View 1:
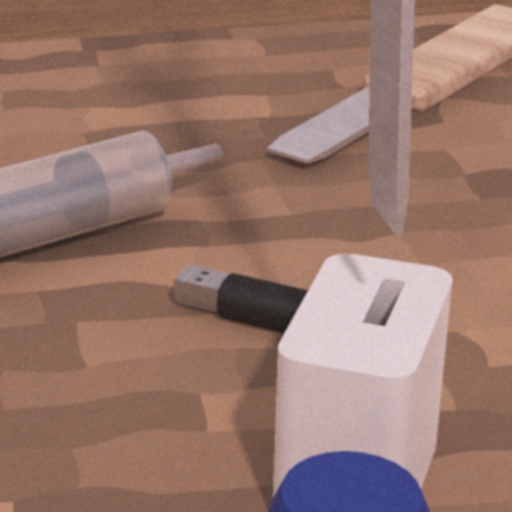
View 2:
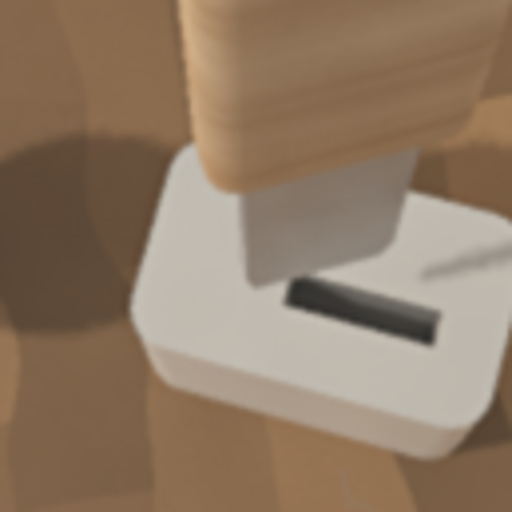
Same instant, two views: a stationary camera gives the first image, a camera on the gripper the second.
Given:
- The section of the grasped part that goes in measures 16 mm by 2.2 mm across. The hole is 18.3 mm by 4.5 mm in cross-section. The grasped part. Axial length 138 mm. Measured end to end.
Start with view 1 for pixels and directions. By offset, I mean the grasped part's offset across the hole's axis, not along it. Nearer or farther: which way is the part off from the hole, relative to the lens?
Nearer
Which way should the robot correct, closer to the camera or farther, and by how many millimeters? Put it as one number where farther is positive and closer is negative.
+5.8 mm
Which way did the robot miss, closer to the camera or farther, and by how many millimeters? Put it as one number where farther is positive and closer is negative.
-5.8 mm
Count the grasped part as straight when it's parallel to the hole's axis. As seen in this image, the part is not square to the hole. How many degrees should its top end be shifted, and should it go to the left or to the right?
2 degrees, to the right
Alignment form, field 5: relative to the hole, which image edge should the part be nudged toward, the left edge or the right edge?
Right edge
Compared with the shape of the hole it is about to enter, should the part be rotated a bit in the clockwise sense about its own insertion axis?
Yes
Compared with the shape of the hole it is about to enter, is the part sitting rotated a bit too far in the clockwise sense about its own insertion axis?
No
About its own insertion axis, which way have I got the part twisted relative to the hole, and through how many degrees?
Counterclockwise, through 31 degrees.
